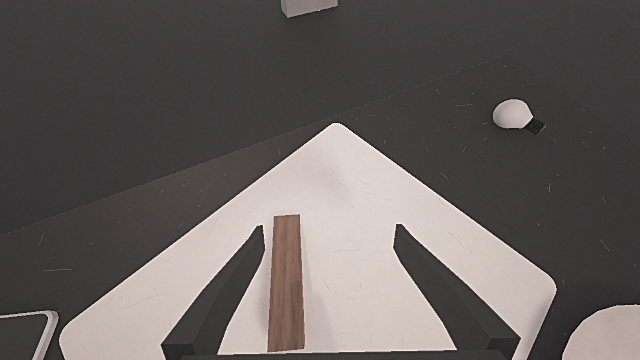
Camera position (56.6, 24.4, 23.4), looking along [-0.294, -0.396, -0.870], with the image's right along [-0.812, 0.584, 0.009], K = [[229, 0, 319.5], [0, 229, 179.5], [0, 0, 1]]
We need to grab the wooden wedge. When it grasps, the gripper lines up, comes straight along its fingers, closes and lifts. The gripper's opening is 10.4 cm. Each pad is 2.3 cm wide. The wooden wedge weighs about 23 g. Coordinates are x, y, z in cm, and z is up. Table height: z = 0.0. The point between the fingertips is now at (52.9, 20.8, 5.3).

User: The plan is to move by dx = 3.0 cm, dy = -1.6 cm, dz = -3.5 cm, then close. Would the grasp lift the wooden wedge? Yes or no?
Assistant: Yes

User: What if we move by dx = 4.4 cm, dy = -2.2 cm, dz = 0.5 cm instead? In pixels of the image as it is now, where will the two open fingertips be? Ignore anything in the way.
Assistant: (197, 245) and (334, 243)

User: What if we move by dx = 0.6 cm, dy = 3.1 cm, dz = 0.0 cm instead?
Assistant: (276, 276) and (417, 274)

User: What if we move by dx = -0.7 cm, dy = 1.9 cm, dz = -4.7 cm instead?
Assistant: (290, 262) and (399, 261)

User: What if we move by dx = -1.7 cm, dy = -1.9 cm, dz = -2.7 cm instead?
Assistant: (275, 218) and (384, 217)

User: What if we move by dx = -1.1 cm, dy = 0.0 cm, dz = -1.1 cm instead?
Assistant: (278, 233) and (400, 232)
